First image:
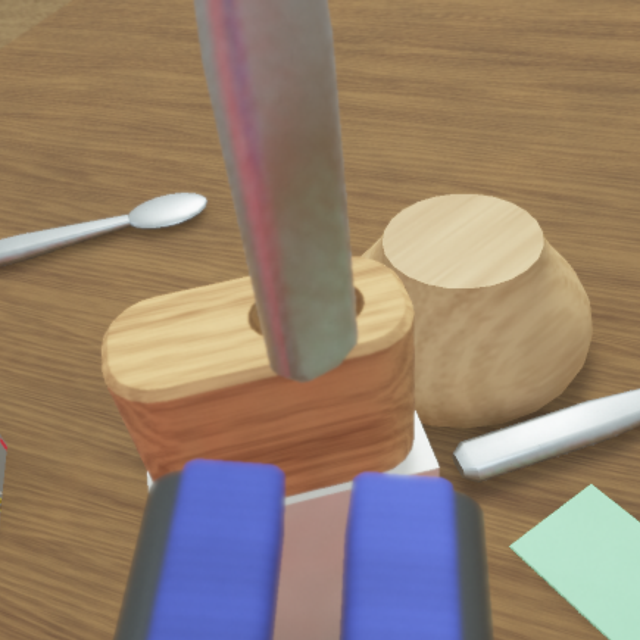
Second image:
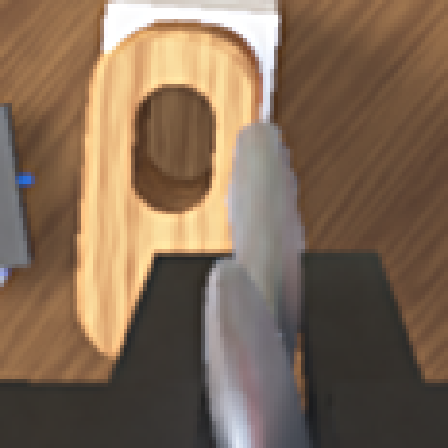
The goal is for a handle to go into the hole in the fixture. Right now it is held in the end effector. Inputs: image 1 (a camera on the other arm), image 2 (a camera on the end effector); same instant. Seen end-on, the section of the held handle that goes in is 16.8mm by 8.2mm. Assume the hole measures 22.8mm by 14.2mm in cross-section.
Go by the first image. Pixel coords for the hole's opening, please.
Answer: [306, 308]

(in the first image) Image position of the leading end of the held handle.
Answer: [316, 365]

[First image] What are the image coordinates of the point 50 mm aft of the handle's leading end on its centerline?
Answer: [273, 80]

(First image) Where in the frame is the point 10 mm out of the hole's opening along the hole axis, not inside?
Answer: [299, 266]

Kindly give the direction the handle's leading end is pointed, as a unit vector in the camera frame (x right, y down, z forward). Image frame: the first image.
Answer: [0.09, 0.65, 0.76]

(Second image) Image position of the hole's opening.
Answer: [173, 149]

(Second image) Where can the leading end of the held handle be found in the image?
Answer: [266, 165]

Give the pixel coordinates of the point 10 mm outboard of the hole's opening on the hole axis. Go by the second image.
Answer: [169, 158]

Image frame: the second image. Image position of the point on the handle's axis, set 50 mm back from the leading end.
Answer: [266, 226]

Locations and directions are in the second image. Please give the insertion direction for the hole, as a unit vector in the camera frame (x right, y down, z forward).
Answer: [0.00, -0.21, 0.98]

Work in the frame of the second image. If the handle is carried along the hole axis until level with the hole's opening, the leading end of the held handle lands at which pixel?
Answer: [266, 165]

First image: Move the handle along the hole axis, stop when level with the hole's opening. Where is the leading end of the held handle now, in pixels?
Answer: [316, 366]

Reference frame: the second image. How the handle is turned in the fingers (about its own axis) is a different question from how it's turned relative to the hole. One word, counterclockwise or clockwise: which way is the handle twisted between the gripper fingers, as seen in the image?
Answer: counterclockwise

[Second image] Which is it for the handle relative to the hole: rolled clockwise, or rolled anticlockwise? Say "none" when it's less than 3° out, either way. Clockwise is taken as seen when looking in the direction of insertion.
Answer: anticlockwise

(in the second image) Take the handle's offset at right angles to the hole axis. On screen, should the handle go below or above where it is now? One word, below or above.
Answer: above

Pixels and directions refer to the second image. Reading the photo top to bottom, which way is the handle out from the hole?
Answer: Toward the bottom
